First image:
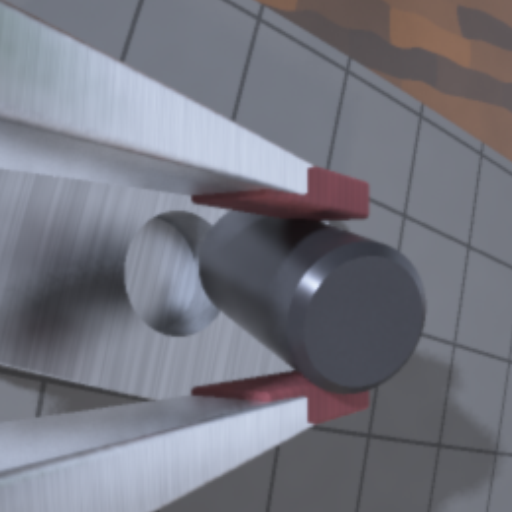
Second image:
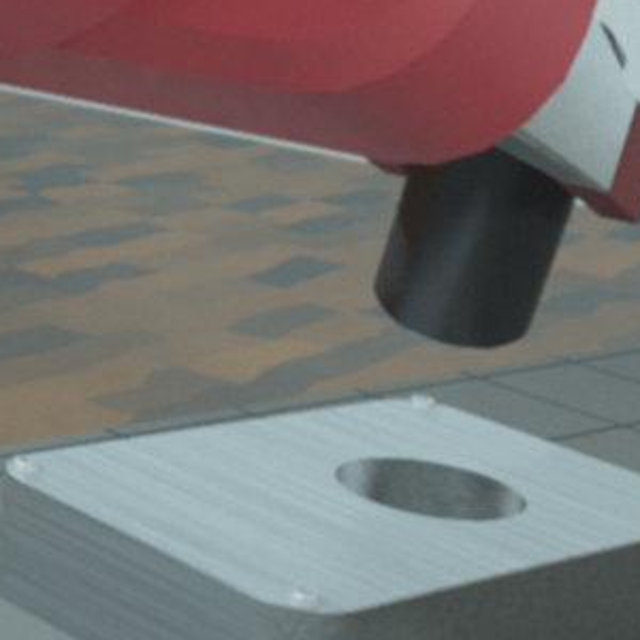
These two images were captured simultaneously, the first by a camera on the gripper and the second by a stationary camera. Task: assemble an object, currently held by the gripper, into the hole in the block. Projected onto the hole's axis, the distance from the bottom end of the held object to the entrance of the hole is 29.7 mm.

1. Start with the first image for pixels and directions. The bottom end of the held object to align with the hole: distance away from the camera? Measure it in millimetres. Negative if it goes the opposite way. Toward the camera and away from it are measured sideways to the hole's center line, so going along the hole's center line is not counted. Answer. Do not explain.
-0.3

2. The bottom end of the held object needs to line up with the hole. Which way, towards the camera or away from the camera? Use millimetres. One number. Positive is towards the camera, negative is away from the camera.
0.3

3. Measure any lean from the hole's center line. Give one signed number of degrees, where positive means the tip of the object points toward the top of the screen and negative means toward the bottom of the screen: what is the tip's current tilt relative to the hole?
12.4

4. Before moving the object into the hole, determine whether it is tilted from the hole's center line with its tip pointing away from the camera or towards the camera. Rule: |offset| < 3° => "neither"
away
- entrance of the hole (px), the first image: [180, 273]
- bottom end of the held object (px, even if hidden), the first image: [252, 260]
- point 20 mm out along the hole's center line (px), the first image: [225, 271]
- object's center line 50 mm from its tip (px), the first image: [362, 320]
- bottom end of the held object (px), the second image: [448, 311]
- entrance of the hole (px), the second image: [429, 487]
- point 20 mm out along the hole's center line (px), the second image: [450, 372]
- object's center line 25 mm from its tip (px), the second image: [492, 179]
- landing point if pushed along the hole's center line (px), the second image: [418, 484]
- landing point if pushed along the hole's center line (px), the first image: [180, 264]
